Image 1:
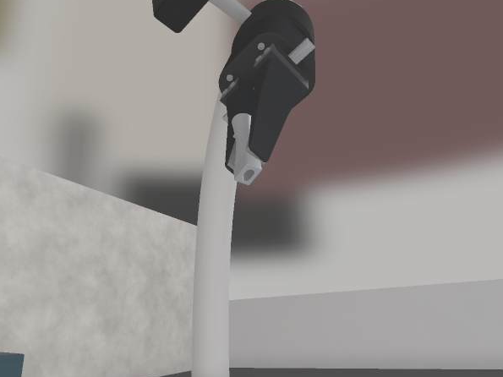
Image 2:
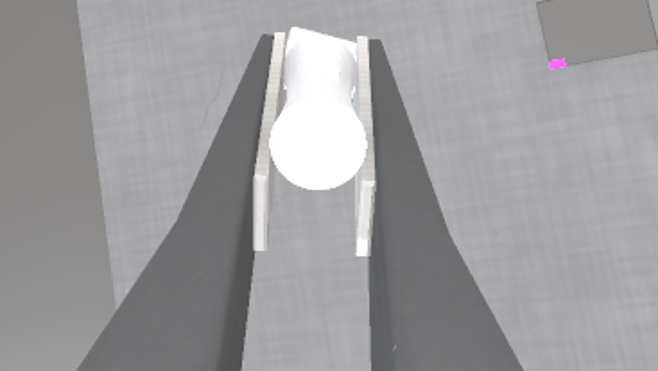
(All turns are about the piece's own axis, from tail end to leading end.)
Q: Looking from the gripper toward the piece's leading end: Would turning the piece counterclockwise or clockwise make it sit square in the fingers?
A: Counterclockwise

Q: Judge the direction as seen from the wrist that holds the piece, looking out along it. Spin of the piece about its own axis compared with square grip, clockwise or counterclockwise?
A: Clockwise

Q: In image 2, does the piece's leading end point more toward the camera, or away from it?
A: Away

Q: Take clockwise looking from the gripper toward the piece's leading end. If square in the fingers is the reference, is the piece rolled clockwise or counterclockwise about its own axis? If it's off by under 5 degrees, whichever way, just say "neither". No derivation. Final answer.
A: Clockwise

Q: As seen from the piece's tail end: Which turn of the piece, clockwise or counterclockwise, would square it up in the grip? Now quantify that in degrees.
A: 12 degrees counterclockwise
